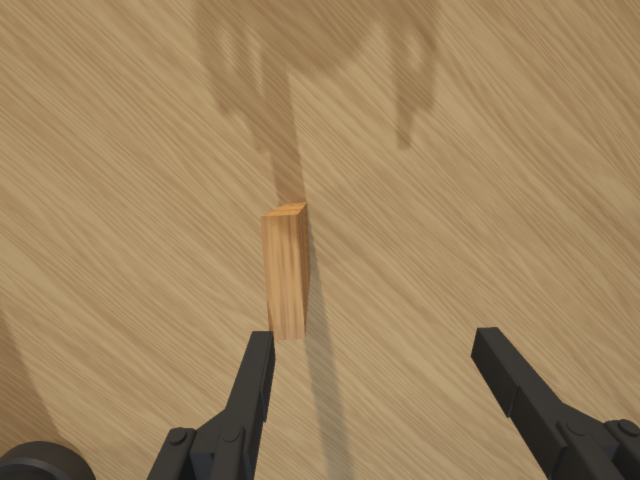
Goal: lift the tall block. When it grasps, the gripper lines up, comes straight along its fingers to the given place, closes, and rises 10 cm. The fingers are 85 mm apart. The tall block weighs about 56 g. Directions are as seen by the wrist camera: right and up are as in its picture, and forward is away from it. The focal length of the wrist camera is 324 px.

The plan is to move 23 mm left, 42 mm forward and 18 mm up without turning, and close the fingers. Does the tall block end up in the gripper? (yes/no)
yes

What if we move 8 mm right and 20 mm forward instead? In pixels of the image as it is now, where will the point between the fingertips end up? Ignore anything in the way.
(383, 330)

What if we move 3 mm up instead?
(374, 335)

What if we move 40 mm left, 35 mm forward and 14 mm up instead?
(287, 297)

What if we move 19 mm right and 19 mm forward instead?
(406, 331)

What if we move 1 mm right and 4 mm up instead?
(376, 335)

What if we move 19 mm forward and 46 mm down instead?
(367, 425)

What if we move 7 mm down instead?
(374, 361)

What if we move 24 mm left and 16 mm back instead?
(318, 357)
